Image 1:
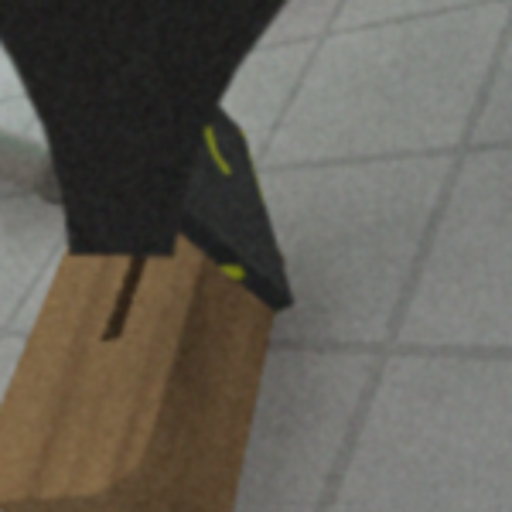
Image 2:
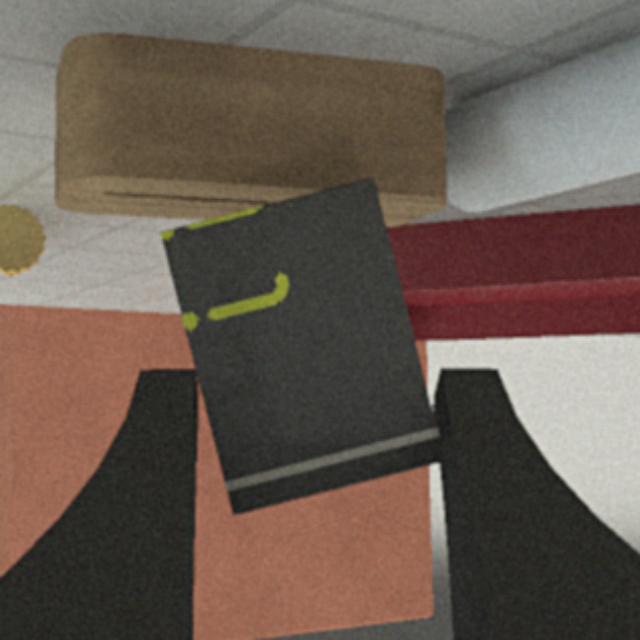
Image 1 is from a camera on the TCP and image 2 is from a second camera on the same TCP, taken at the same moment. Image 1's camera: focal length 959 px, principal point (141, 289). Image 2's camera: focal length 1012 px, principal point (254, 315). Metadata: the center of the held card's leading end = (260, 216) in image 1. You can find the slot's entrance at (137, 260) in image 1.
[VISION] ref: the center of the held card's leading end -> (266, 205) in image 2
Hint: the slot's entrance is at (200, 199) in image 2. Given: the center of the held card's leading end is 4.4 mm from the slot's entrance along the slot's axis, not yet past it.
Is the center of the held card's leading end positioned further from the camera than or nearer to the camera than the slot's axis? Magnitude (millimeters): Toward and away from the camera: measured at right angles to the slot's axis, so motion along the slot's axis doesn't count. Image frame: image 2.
17.4 mm nearer
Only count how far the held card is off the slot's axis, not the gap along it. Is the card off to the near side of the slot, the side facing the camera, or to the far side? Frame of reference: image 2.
near
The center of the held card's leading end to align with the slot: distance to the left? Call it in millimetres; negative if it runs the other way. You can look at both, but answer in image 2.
7.8
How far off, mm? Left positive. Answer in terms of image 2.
-7.8 mm
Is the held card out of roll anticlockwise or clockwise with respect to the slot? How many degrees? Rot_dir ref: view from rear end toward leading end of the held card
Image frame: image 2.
17° anticlockwise
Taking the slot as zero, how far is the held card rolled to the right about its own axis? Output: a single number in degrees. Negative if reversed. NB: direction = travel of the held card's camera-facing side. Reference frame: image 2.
-17
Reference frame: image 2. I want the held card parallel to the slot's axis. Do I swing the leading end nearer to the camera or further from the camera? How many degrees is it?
7° further
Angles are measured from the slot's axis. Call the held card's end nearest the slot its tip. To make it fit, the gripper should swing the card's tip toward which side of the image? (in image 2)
Right
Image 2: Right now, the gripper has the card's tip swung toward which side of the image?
Left
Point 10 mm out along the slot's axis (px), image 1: (93, 200)
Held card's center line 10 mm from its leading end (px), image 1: (207, 167)
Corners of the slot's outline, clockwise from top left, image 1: (153, 193), (169, 188), (119, 337), (101, 340)
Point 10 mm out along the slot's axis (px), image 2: (200, 277)
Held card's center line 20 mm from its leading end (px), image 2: (311, 382)
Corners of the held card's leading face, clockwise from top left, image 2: (159, 231), (373, 176), (371, 178), (161, 232)
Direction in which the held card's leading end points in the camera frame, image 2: [-0.25, -0.97, -0.02]
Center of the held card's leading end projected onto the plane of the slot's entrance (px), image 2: (266, 165)
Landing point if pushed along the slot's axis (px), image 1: (277, 245)
